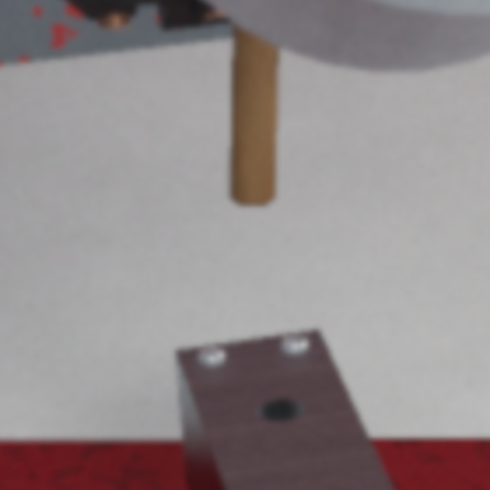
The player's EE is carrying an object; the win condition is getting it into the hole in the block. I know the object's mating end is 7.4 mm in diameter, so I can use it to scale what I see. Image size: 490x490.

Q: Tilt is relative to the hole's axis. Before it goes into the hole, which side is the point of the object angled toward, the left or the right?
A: It's angled toward the left.

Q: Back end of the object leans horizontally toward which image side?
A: Right

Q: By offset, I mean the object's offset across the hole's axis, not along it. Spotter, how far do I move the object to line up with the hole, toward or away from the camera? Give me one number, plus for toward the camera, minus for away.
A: +2 mm

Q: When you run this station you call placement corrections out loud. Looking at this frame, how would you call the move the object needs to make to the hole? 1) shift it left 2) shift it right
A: 2

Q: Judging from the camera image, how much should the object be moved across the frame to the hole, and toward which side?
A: 2 mm toward the right

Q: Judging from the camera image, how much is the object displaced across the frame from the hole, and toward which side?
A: 2 mm toward the left
